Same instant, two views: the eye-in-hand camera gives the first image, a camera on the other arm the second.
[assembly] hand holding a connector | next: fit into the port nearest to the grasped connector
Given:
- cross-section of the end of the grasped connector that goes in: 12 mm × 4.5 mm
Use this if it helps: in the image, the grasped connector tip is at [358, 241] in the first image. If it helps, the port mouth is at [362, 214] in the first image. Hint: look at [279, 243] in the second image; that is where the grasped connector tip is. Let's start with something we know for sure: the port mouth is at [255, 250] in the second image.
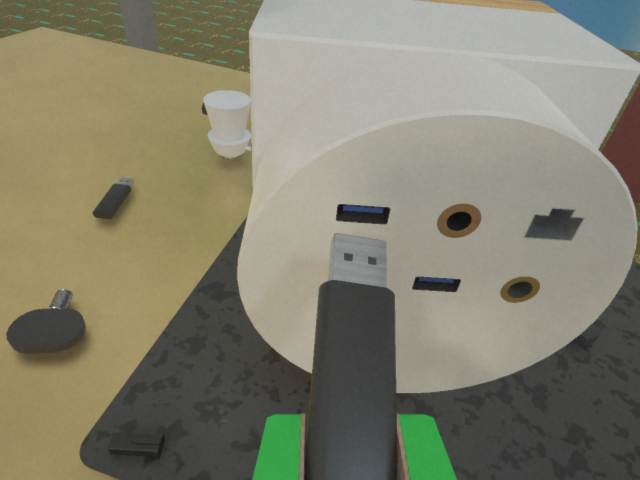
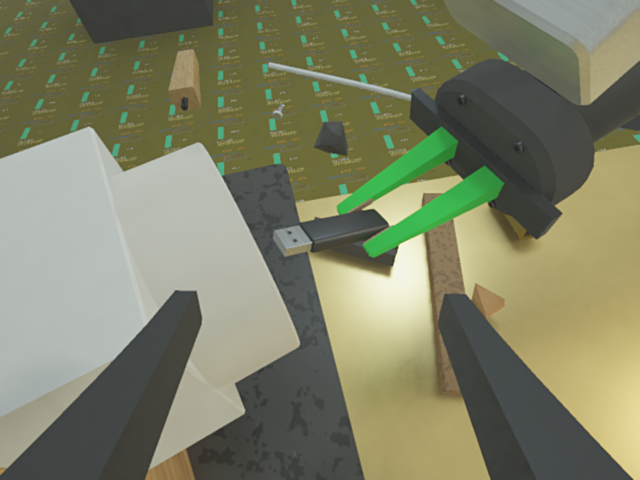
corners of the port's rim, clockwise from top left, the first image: [337, 203], [391, 207], [387, 224], [335, 221]
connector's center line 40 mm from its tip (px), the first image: [352, 433]
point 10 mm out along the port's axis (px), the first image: [365, 241]
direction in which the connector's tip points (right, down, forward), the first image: [0.07, -0.86, 0.50]
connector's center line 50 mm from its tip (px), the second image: [376, 222]
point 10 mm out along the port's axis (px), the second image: [278, 239]
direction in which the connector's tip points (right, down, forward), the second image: [-0.86, 0.19, -0.47]
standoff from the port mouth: 10 mm
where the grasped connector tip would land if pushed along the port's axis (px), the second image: [257, 253]
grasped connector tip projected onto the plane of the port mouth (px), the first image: [356, 215]
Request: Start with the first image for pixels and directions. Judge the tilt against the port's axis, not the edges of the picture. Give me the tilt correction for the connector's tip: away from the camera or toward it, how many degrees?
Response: Away from the camera, 19°
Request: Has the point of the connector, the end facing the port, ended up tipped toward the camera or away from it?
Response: Toward the camera
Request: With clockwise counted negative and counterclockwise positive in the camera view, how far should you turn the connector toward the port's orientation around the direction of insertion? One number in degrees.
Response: +7°
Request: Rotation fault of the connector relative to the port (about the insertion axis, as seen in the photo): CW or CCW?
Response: CW
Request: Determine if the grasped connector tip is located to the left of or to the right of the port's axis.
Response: left
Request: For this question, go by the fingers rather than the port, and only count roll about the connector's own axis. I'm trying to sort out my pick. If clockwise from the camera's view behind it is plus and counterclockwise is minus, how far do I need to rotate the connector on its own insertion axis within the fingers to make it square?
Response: -11°
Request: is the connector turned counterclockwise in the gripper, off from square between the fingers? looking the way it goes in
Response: no
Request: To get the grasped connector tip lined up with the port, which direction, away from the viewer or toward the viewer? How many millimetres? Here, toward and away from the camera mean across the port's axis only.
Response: 0 mm
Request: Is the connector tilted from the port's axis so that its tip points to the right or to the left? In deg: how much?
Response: right, 6 degrees
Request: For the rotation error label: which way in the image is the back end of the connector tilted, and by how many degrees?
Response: Left, 6°
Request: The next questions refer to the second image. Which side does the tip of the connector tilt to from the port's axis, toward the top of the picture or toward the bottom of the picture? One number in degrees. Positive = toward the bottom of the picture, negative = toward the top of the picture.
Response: -13
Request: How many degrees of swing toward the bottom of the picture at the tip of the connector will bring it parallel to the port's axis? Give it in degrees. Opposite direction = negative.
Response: 13
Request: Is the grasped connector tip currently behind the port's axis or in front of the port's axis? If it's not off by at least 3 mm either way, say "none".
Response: none
